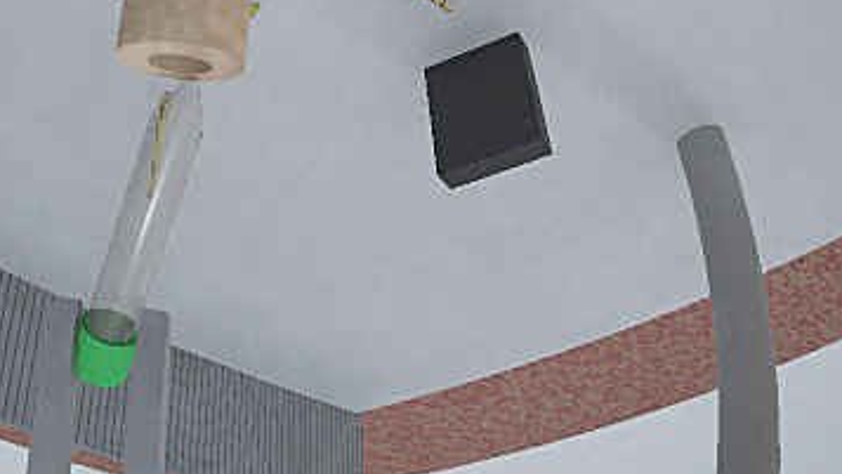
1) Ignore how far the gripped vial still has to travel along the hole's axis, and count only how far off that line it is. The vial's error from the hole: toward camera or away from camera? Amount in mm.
Away from camera, 5.6 mm.
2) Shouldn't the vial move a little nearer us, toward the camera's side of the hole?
Yes
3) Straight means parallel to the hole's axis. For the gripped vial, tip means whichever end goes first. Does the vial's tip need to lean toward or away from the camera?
It needs to lean away from the camera.
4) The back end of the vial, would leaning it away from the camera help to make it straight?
No
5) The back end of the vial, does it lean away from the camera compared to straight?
Yes
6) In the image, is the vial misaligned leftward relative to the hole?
No
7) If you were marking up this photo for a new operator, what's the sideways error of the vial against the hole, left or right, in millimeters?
Right, 2.7 mm
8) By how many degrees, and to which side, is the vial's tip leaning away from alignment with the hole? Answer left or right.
11 degrees, right
